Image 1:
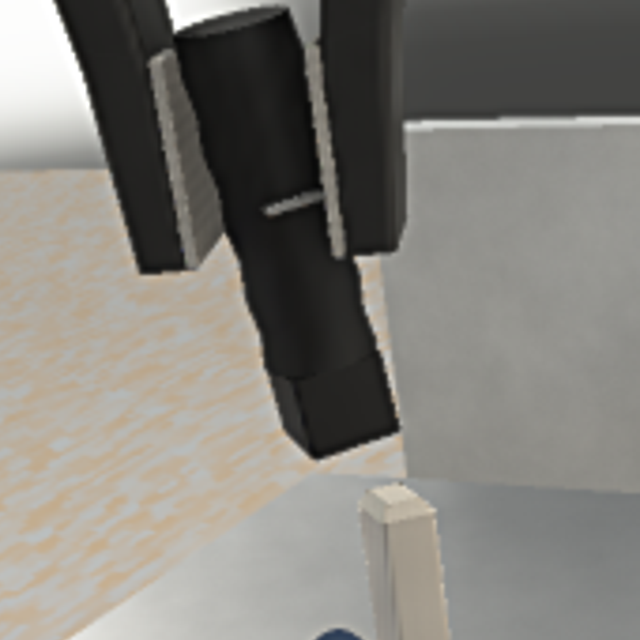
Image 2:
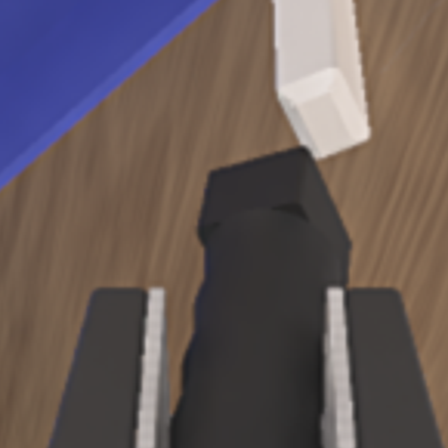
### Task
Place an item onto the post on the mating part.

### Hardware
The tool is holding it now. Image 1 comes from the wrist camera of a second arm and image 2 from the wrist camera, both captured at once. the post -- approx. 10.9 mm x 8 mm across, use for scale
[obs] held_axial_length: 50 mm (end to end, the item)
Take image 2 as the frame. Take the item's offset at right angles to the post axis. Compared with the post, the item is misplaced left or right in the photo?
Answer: Left

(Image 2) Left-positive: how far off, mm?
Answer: 5.6 mm

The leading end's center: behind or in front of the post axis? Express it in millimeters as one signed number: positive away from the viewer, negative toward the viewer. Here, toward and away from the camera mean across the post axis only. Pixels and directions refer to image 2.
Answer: 4.4

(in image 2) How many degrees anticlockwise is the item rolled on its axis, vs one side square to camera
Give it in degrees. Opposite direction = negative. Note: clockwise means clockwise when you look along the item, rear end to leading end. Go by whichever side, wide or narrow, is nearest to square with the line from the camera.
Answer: 28

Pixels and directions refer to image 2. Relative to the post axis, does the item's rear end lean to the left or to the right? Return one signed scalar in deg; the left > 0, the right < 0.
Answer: 7

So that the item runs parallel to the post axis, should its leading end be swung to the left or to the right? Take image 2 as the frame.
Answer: left

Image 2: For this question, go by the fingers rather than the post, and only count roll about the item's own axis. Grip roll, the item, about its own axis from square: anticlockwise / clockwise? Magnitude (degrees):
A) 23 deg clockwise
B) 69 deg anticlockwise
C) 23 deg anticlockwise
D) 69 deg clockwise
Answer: C

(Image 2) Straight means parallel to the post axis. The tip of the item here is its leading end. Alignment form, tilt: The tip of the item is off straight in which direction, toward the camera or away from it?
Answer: The tip is off straight by 3° toward the camera.

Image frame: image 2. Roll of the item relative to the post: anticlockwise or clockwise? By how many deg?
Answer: 2 deg clockwise
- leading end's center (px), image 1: (341, 431)
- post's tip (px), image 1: (393, 493)
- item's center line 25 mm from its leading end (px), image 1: (290, 240)
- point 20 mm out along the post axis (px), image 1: (374, 347)
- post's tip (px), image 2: (324, 122)
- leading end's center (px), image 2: (281, 208)
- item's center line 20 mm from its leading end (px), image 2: (263, 325)
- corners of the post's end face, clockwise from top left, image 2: (288, 103), (332, 85), (359, 142), (316, 158)
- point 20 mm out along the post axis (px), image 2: (332, 220)
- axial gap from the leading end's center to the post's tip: 10.6 mm
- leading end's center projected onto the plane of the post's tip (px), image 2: (279, 157)
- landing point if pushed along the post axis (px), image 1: (352, 508)
